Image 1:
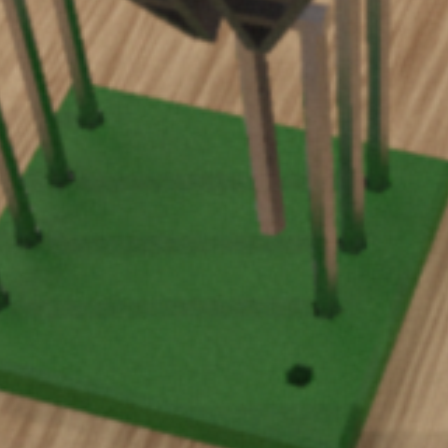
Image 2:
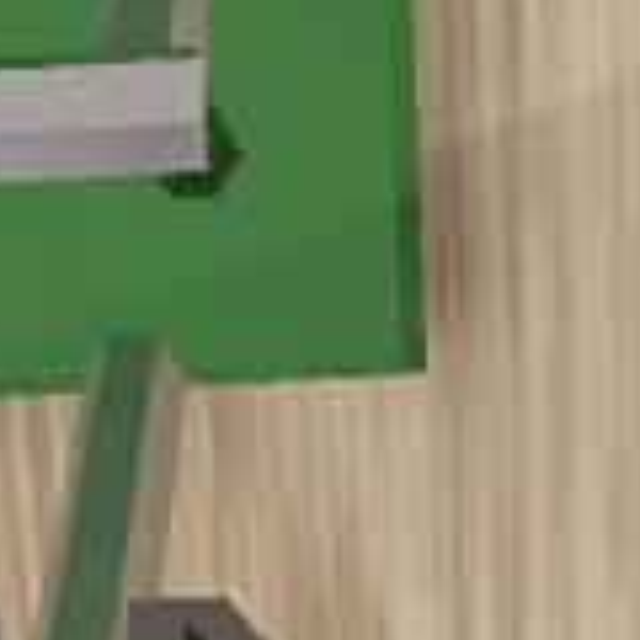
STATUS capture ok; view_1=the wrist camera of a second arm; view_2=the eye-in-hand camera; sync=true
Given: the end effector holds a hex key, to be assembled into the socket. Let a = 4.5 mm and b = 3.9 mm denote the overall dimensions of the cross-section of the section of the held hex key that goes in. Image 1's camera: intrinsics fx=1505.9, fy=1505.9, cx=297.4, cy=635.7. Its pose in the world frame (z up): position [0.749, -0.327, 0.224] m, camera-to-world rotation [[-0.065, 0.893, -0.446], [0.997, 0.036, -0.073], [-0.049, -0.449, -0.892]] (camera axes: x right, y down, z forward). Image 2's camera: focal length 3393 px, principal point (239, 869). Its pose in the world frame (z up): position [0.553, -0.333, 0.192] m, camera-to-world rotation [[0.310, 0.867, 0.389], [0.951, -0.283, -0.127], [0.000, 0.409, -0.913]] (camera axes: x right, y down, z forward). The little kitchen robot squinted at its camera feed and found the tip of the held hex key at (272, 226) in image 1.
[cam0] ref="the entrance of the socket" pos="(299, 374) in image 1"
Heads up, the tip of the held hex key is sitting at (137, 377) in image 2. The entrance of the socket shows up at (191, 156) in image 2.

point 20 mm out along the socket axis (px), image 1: (293, 300)
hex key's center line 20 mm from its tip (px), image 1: (260, 127)
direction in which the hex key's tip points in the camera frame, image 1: [0.07, 0.45, 0.89]
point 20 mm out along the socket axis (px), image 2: (186, 245)
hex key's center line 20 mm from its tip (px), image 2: (113, 521)
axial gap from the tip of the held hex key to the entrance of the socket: 38 mm
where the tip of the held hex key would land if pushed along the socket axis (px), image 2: (156, 181)
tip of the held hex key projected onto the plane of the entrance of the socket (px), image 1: (286, 377)
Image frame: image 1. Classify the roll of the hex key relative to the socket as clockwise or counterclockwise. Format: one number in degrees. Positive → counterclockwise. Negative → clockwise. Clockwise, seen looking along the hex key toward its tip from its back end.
0
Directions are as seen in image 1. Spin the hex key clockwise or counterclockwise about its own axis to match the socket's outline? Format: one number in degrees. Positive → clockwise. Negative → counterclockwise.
0
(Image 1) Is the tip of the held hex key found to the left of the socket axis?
yes
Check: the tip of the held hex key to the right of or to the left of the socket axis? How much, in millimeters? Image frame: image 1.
2 mm left
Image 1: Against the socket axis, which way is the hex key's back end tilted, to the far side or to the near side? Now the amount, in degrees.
0°
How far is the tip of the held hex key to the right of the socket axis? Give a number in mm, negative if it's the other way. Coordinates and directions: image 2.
-2
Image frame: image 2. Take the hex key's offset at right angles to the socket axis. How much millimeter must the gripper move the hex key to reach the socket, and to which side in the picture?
2 mm to the right
